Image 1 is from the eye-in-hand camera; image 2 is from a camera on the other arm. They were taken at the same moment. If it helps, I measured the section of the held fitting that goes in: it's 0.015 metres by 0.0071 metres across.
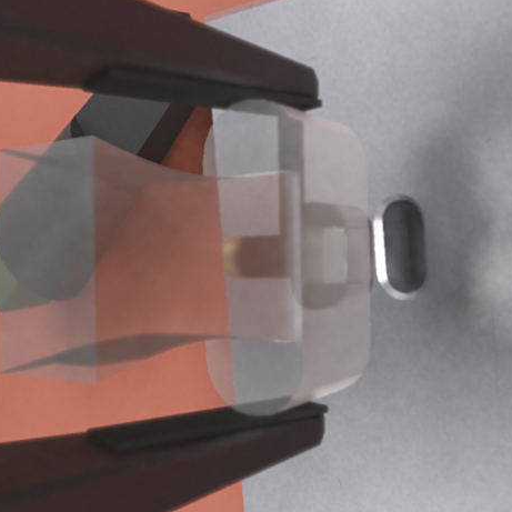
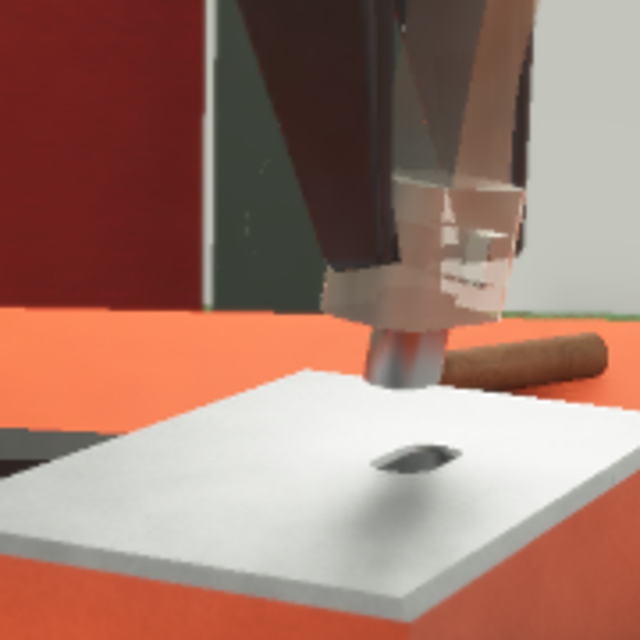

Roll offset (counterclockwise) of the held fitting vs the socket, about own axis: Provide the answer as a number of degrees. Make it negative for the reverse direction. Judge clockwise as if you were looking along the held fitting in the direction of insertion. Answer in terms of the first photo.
0
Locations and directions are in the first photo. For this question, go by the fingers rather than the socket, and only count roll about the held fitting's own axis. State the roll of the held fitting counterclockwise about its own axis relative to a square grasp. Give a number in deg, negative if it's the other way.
0
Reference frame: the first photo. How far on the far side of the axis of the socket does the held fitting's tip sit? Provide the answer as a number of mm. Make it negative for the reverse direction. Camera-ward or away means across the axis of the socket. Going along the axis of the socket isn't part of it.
2.6
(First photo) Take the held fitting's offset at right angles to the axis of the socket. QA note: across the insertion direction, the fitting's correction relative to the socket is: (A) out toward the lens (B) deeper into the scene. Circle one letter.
A
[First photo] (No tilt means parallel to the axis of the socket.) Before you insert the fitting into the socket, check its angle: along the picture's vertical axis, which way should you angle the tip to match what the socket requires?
Up
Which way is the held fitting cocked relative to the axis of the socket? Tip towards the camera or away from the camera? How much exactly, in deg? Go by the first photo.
8 degrees away
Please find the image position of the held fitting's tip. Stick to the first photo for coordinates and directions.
(352, 255)
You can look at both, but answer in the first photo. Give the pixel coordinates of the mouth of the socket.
(400, 247)
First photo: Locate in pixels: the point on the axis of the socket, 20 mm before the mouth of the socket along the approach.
(328, 261)
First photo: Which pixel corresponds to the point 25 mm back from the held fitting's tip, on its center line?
(261, 256)
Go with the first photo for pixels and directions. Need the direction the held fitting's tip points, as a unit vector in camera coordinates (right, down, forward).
[0.56, 0.01, 0.83]
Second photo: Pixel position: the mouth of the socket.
(416, 458)
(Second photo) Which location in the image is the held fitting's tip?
(400, 382)
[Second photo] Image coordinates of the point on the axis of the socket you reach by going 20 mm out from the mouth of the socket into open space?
(421, 310)
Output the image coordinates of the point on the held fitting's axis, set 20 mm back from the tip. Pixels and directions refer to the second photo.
(429, 235)
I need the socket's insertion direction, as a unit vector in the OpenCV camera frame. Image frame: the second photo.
[-0.05, 0.97, 0.22]
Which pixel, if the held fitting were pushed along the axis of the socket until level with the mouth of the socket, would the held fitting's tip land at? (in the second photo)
(398, 456)
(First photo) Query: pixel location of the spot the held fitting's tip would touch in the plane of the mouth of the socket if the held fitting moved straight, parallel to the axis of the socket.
(386, 248)
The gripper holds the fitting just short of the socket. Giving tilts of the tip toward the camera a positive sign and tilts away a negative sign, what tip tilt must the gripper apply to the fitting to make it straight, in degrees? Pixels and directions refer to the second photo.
-2°
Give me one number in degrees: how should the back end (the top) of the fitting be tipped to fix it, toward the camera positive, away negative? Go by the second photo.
+2°
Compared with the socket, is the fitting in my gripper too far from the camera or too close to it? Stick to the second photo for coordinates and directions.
It's too far from the camera.
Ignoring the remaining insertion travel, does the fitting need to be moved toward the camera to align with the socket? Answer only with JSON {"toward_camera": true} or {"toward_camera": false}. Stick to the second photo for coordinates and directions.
{"toward_camera": true}
